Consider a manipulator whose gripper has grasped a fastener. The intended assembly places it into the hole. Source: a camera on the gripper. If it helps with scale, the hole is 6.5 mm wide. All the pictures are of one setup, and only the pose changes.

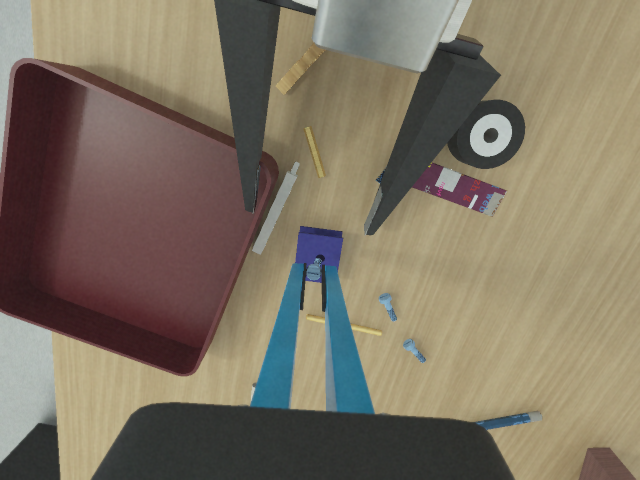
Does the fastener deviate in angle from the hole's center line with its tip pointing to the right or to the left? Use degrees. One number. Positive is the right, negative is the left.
5.8
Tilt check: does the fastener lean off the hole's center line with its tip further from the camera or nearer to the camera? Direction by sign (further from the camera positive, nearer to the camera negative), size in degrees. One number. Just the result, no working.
5.8
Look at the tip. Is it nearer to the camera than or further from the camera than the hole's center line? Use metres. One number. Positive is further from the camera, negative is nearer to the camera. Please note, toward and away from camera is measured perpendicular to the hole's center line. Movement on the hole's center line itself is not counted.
-0.003
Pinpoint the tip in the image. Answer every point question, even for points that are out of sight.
(318, 261)
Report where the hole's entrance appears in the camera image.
(320, 258)
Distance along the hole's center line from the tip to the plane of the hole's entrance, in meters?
0.012 m

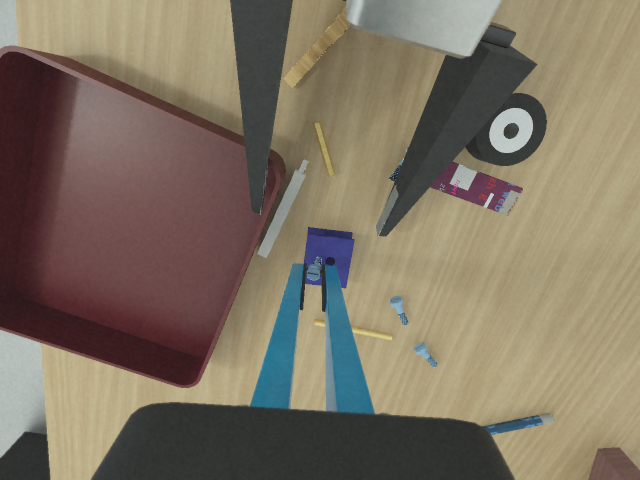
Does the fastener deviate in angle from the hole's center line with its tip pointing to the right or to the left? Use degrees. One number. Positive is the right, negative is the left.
7.9
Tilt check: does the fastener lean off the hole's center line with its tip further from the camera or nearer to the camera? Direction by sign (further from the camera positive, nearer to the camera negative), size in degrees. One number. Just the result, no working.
3.3
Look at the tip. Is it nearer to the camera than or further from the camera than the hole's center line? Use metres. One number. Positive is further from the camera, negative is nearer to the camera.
-0.002
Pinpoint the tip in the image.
(318, 259)
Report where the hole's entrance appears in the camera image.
(330, 261)
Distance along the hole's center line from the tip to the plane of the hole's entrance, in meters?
0.000 m

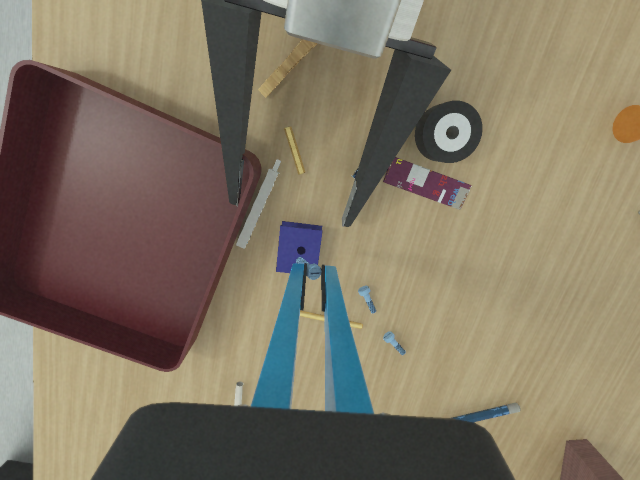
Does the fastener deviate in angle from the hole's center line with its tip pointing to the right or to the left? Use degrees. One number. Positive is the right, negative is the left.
-27.6
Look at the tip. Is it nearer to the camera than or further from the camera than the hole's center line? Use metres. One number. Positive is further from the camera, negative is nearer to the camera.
-0.002
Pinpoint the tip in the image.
(299, 260)
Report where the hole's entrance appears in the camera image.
(301, 250)
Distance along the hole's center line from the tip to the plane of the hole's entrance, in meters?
0.028 m

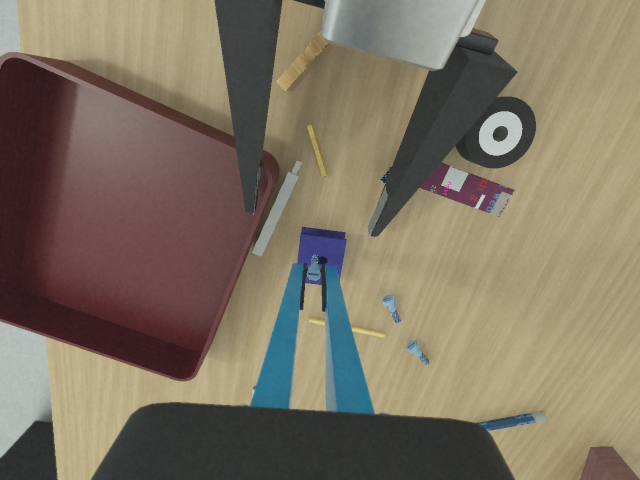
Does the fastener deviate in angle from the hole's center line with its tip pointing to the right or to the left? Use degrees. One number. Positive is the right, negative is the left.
1.3
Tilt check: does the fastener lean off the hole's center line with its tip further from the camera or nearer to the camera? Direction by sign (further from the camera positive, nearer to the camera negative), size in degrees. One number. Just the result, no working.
-1.0
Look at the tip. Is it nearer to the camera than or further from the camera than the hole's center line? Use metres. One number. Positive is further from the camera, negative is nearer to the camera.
-0.004
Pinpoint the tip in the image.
(315, 257)
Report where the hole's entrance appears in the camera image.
(322, 260)
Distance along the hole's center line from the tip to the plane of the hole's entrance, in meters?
0.005 m

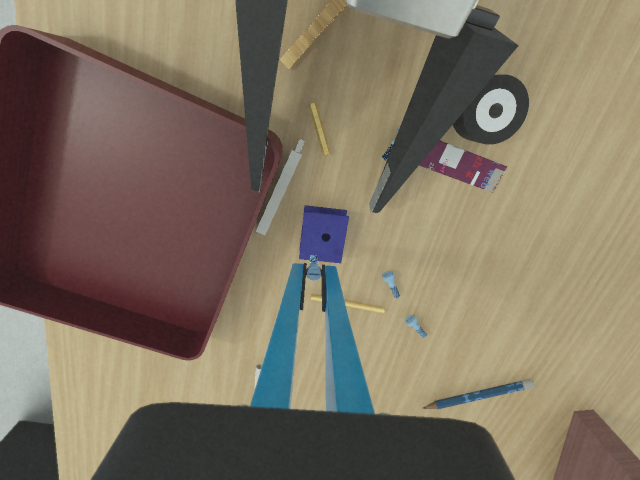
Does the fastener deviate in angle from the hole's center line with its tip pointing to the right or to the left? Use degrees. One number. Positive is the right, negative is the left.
0.0
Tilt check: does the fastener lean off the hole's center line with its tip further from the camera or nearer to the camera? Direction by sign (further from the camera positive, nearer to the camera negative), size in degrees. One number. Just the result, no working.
0.0
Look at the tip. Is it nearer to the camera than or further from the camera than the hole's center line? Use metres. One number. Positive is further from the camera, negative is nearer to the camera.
0.007
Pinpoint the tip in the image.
(313, 257)
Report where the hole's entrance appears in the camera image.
(326, 237)
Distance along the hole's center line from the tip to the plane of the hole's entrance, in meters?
0.017 m

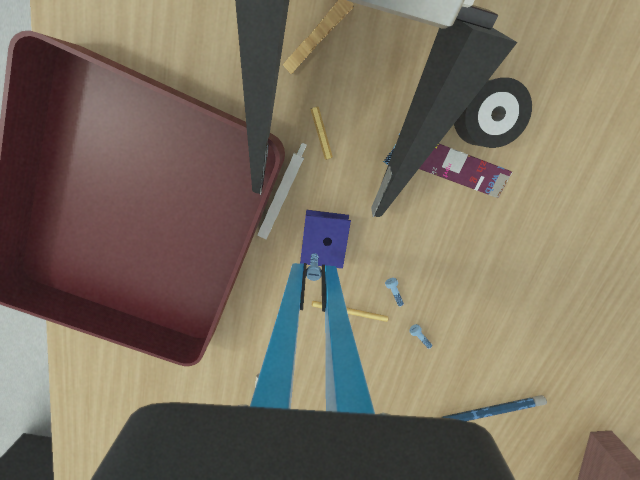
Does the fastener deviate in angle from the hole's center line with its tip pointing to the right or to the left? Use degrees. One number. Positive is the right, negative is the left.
0.7
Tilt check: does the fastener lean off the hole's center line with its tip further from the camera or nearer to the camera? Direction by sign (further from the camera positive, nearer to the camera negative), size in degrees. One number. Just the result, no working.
-6.2
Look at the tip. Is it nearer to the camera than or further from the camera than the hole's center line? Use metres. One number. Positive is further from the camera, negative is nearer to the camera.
0.005
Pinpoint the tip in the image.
(314, 256)
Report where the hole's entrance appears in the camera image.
(327, 241)
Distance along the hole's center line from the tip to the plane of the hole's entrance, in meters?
0.013 m

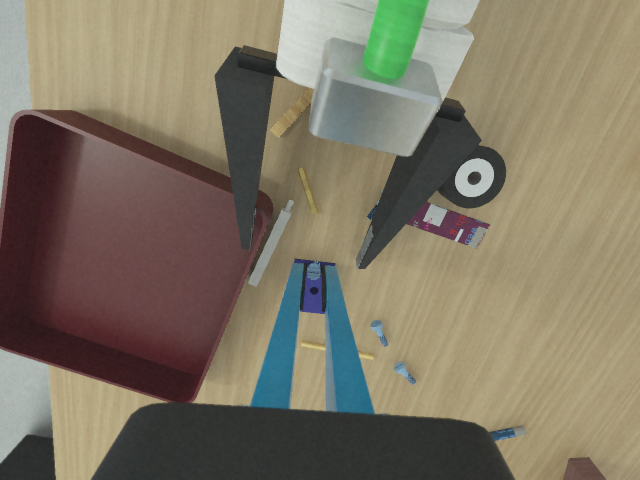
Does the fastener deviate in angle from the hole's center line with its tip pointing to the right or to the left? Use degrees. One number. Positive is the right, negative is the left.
4.1
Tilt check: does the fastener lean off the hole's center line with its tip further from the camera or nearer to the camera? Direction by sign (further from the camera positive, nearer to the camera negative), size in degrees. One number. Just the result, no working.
12.7
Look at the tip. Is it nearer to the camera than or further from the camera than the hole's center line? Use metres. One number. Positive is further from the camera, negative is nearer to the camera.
-0.027
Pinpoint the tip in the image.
(316, 264)
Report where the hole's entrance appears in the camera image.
(314, 290)
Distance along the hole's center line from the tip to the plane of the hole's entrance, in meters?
0.013 m

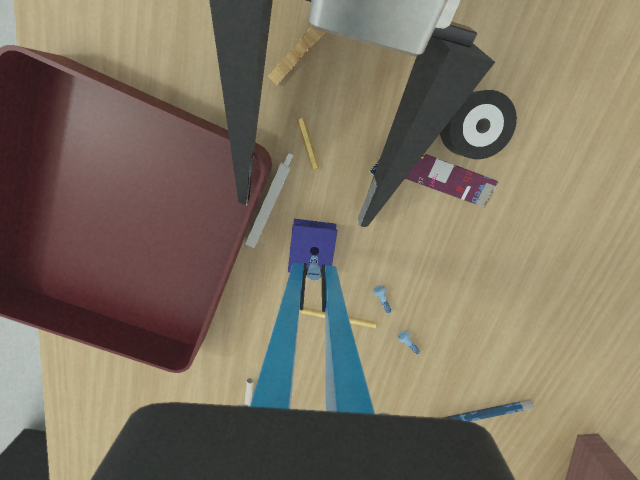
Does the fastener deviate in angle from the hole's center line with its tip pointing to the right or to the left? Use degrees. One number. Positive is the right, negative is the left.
0.0
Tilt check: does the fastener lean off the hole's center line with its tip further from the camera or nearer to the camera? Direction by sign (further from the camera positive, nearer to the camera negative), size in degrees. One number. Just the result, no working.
0.0
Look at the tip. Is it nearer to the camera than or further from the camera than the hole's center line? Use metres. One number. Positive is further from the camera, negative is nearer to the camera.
0.000
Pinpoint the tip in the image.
(314, 258)
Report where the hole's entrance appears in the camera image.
(314, 251)
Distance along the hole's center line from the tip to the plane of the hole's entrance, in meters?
0.013 m
